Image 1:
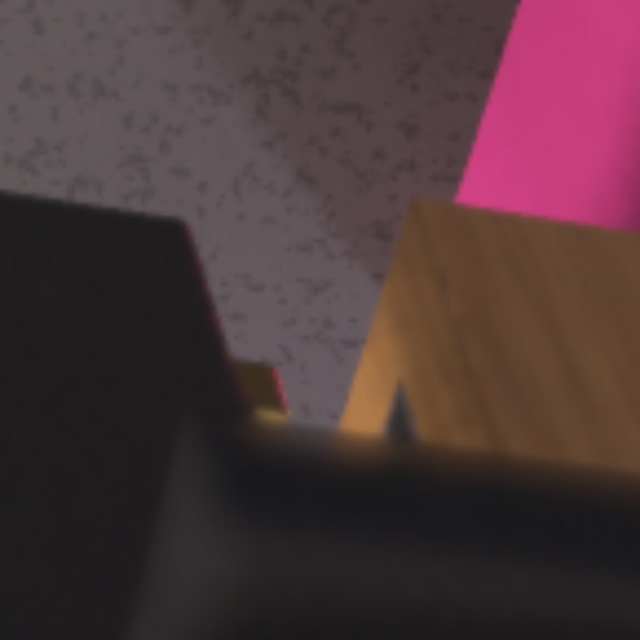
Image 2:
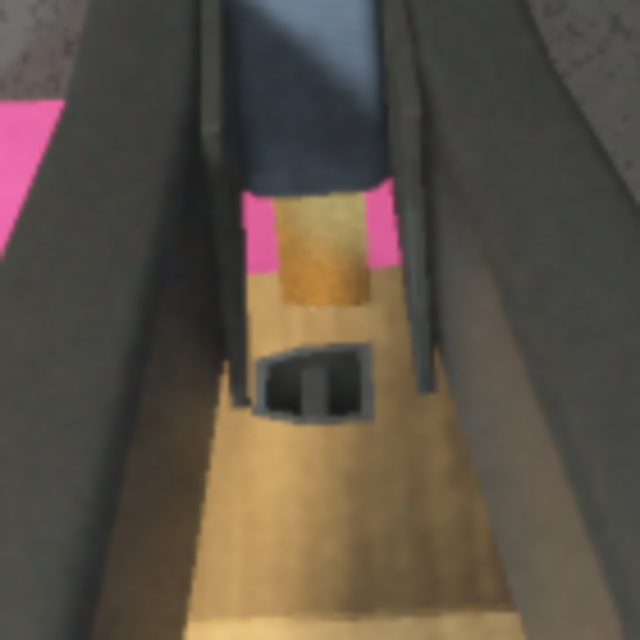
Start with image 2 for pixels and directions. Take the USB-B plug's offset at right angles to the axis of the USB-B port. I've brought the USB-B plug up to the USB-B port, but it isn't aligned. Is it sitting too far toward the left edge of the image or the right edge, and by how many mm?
The right edge, 2 mm
